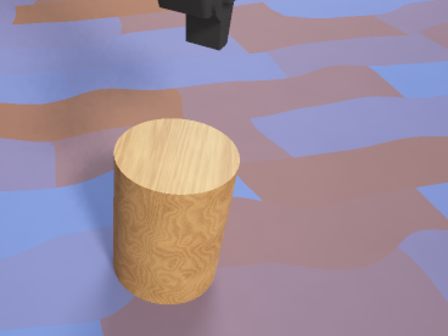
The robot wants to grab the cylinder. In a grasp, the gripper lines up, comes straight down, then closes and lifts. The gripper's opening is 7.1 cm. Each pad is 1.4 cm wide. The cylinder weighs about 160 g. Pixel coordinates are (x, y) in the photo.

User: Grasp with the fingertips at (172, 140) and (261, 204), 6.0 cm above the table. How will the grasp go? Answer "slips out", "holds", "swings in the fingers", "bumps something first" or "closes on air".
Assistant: slips out
